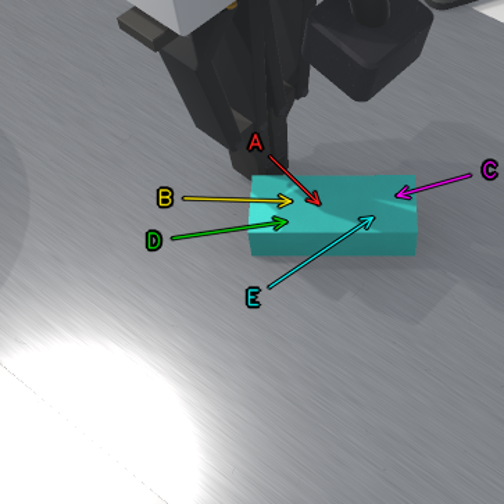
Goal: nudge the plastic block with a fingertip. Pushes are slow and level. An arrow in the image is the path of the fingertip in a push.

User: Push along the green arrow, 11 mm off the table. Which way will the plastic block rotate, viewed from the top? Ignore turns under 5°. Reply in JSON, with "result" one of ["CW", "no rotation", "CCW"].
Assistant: {"result": "no rotation"}
